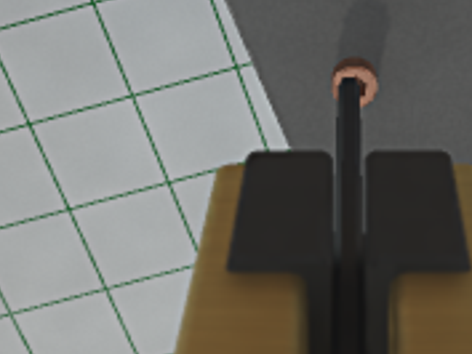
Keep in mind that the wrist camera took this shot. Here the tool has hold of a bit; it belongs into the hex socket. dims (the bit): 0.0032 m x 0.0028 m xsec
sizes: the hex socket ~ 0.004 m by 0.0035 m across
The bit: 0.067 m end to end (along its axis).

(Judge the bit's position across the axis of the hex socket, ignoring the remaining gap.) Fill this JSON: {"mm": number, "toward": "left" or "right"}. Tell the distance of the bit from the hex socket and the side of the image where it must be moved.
{"mm": 0.8, "toward": "right"}
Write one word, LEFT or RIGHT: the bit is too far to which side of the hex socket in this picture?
LEFT
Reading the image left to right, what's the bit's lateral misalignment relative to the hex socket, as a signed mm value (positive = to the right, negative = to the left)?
-0.8 mm
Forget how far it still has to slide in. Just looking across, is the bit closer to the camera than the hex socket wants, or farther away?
closer
